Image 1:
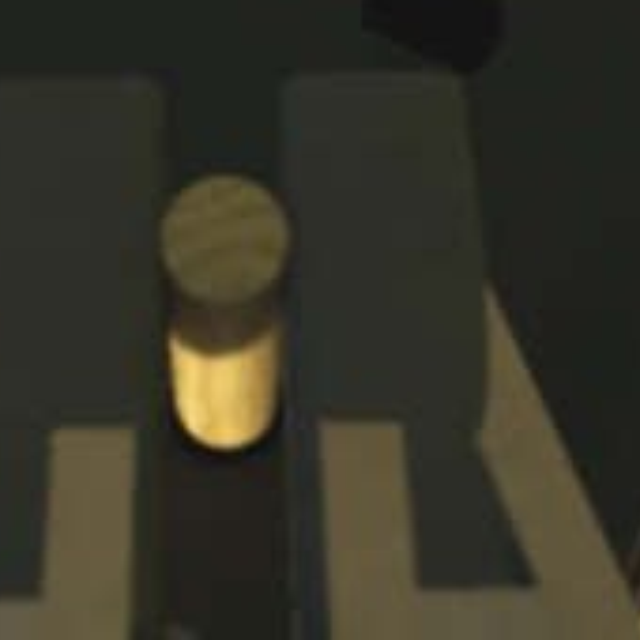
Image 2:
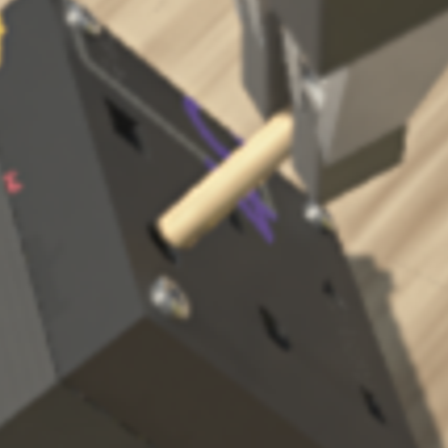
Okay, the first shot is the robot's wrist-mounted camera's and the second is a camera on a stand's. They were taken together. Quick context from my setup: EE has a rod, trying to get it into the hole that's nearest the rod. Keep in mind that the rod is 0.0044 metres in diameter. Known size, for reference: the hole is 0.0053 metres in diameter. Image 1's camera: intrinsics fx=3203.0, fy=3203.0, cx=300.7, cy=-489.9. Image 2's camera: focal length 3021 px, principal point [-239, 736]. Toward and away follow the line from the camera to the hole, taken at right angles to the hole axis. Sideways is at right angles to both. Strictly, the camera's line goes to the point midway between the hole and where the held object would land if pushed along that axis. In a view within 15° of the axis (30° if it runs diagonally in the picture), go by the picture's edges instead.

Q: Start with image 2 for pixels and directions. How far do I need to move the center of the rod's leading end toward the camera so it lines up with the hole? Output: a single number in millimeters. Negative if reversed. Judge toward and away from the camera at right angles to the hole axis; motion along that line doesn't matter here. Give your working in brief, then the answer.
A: Image 2: leading end at [175, 233], hole at [163, 243]
Image 1: leading end at [226, 395], hole at [225, 399]
Let g be the gap along the axis, d the offset away from image 2's camera, and s the offset downward in image 2
s ≈ -0.1 mm
In image 2 it looks 1.8 mm out along the axis: 0.95 g + 0.3 d = 1.8
In image 1 it looks 0.2 mm out along the axis: 0.33 g + 0.88 d + 0.33 s = 0.2
Solving: g = 2.1 mm, d = -0.5 mm
Answer: -0.5

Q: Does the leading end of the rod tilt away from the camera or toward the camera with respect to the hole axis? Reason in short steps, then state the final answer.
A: Leading end at [175, 233]
10 mm back along its center line: [235, 179]
If it were straight, that would be at [242, 180]
The difference has a component of 4.0 px toward the camera
At about 2.48 px/mm, that's 4.0 / 2.48 = 1.6 mm
Its rear end leans asin(1.6 / 10) = 9° that way, so its leading end points away from the camera
Answer: away

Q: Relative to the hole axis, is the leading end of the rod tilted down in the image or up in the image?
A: down

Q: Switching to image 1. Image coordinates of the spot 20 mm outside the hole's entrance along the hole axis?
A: [223, 222]

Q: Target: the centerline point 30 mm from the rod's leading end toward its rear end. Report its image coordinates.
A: [224, 248]

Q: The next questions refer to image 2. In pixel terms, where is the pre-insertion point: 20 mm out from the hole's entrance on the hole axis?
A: [300, 137]

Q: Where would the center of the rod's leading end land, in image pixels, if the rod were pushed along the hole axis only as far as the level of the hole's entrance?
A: [162, 243]

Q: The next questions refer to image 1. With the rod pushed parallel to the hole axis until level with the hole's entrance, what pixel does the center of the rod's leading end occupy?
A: [227, 411]

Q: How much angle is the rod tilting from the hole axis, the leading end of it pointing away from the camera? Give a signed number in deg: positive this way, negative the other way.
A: 10

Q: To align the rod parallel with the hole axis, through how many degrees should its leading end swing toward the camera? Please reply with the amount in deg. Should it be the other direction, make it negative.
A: 10
